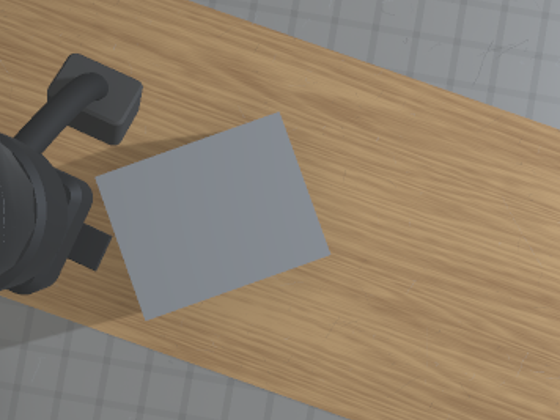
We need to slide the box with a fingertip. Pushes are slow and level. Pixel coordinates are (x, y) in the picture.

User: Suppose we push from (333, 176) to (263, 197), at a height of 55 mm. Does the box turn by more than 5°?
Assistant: No.
